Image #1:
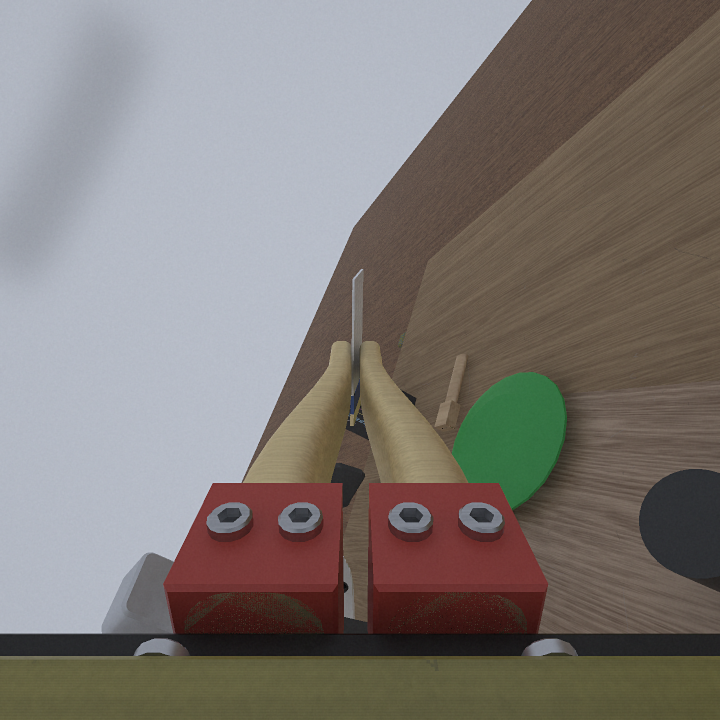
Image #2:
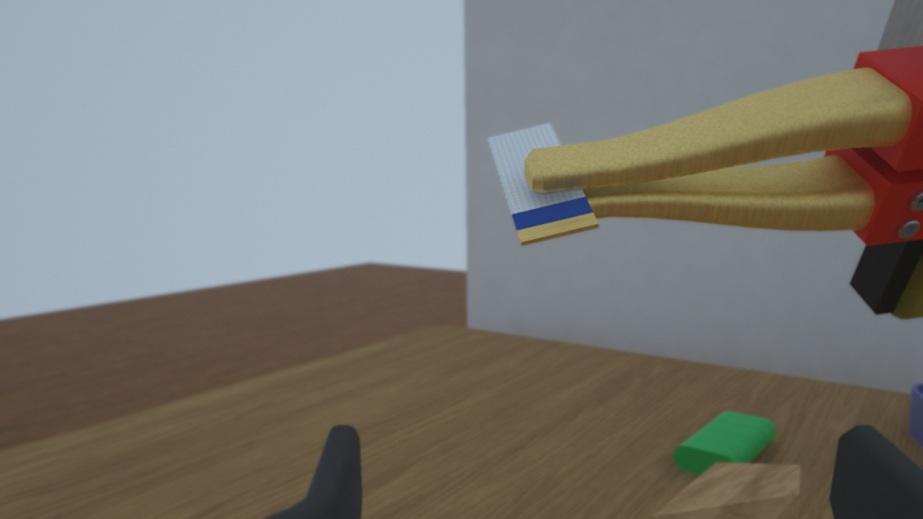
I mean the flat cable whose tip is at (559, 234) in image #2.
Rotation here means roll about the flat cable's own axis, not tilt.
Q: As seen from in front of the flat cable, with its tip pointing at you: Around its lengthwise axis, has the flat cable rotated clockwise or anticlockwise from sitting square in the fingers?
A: anticlockwise
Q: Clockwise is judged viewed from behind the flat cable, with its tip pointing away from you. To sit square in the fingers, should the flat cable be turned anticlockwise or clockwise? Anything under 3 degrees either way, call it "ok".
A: anticlockwise
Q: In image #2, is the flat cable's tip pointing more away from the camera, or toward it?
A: toward
